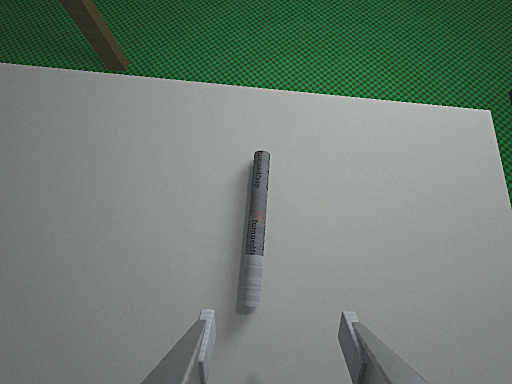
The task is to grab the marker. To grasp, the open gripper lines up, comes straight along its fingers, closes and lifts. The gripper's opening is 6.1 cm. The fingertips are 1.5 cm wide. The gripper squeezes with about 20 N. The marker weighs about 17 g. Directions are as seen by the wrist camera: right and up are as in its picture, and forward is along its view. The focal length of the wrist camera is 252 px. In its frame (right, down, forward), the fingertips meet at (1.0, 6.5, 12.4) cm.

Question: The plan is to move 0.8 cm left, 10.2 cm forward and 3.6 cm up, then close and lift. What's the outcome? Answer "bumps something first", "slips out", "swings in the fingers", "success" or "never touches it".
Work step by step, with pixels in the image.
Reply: Open fingertips: (224, 223) and (292, 224)
Their height above the table: 1.3 cm
Way in: clear.
The fingers overlap it by 1.1 cm from their tips.
Width at the pads: 1.5 cm
Once gripped, the pads press on it head-on.
Weight: about 17 g
Center of mass: (256, 222)
The pads can hold that.
Answer: success

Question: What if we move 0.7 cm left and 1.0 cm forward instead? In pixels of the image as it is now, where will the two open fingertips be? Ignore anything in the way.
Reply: (206, 312) and (320, 314)

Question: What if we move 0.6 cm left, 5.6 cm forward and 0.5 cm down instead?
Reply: (220, 288) and (305, 289)

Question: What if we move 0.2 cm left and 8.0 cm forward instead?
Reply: (228, 272) and (303, 273)

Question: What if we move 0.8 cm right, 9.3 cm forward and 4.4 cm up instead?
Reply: (241, 215) and (312, 215)

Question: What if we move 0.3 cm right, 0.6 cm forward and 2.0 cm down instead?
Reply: (222, 356) and (340, 358)

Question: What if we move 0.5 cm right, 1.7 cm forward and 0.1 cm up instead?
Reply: (229, 305) and (338, 307)

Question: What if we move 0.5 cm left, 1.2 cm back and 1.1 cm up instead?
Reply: (199, 311) and (337, 313)
